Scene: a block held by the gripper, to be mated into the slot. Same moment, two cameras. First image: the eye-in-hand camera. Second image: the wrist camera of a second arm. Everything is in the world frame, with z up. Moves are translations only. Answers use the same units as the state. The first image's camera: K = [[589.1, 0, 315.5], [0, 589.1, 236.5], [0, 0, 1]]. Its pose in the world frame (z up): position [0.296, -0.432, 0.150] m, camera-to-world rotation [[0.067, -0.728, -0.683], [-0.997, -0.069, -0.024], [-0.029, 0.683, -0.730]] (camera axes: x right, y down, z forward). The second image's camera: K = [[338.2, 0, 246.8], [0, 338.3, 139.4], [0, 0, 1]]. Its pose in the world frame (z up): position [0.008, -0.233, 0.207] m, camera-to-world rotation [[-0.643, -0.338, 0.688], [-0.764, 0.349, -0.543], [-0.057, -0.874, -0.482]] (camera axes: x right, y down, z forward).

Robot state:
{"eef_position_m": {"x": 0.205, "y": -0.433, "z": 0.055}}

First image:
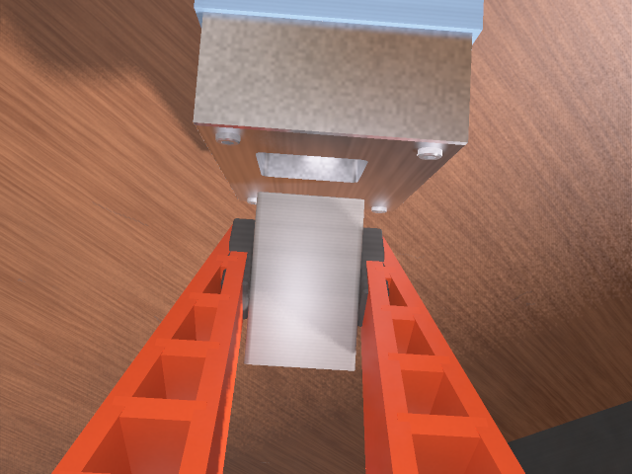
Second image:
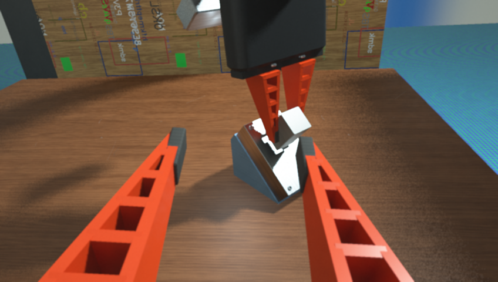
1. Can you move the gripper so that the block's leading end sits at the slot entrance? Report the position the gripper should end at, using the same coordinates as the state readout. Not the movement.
{"x": 0.210, "y": -0.433, "z": 0.049}

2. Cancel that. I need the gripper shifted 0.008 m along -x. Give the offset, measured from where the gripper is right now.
{"x": -0.008, "y": 0.000, "z": 0.000}
